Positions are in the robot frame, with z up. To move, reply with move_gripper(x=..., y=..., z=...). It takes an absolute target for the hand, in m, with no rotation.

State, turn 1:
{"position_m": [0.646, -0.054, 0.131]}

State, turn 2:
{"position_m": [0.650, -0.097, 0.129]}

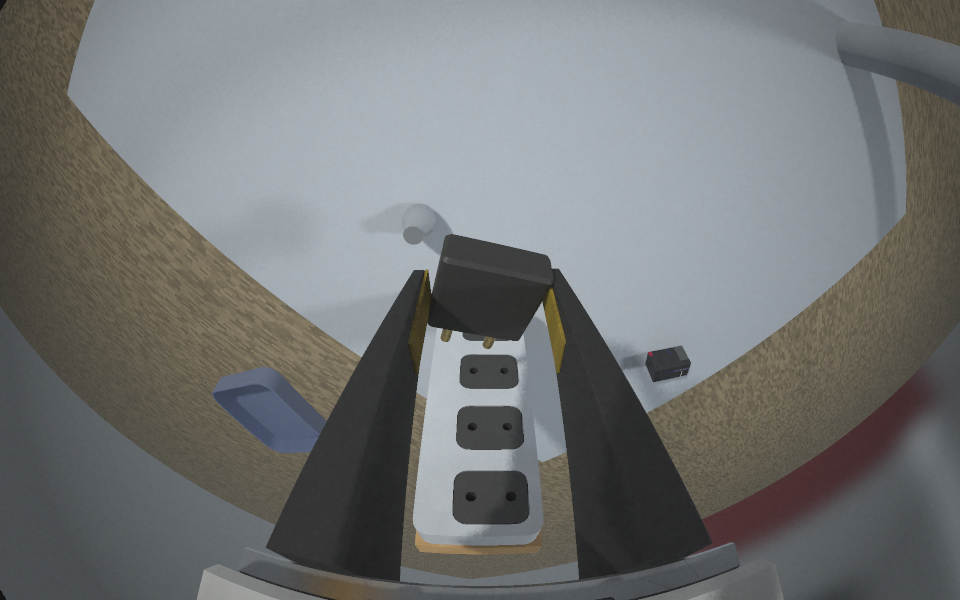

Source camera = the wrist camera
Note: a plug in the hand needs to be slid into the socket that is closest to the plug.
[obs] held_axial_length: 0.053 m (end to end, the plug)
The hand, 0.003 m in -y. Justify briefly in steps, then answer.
Now at [0.650, -0.097, 0.129]
Move by [0.000, -0.003, 0.000]
x: 0.650 + 0.000 = 0.650
y: -0.097 - 0.003 = -0.100
z: 0.129 + 0.000 = 0.129
Answer: move_gripper(x=0.650, y=-0.100, z=0.129)
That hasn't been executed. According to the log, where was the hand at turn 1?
[0.646, -0.054, 0.131]
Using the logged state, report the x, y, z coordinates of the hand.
[0.650, -0.097, 0.129]
